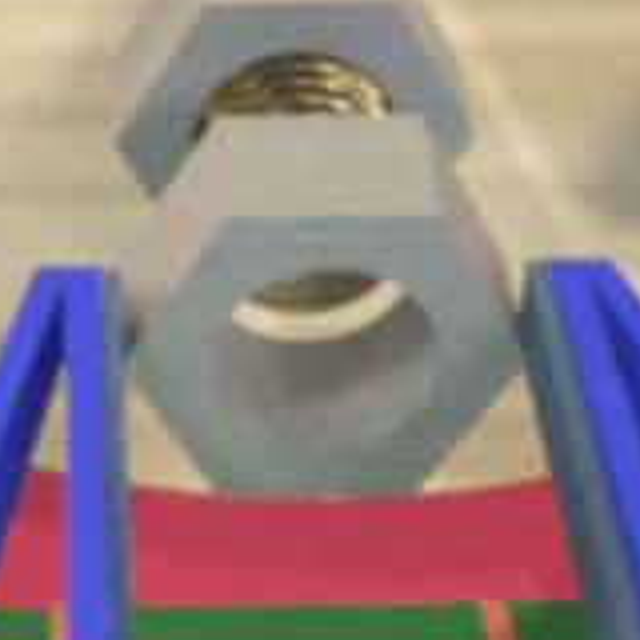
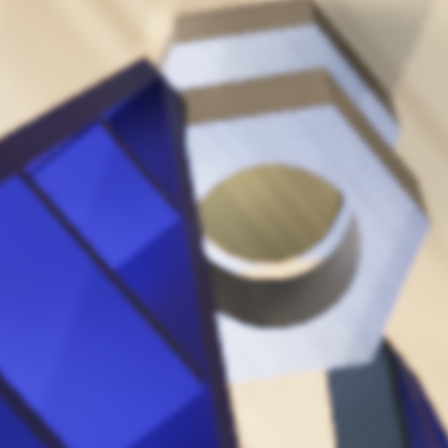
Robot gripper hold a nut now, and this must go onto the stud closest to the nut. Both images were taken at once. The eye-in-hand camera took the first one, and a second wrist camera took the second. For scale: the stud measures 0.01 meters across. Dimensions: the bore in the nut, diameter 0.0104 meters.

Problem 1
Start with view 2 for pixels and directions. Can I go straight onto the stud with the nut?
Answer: Yes. It's lined up and straight, so slide it straight on.
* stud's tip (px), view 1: [307, 238]
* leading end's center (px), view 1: [309, 254]
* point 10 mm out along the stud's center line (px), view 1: [325, 365]
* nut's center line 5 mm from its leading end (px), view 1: [318, 316]
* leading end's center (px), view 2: [268, 199]
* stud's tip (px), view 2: [266, 194]
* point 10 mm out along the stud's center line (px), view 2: [271, 251]
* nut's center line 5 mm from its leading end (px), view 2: [271, 226]
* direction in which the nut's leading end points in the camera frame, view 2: [0.00, -0.28, 0.96]
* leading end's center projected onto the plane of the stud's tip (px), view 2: [268, 193]
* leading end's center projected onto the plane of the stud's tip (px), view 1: [307, 241]
